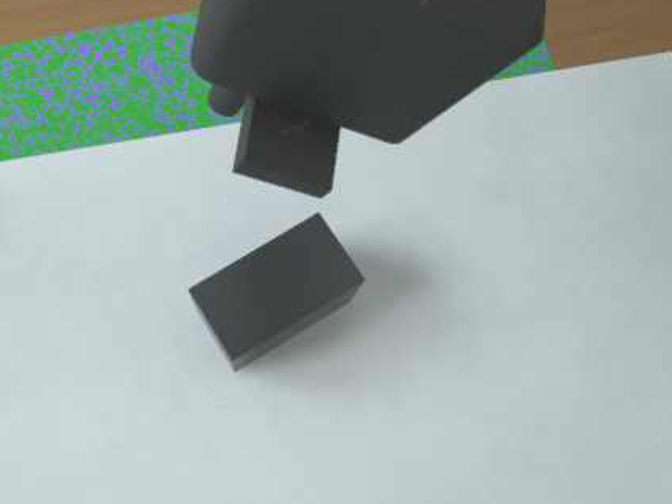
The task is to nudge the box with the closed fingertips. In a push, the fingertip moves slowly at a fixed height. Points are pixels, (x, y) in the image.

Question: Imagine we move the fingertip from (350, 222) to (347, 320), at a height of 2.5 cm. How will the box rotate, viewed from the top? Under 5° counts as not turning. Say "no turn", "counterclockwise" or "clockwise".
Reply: clockwise
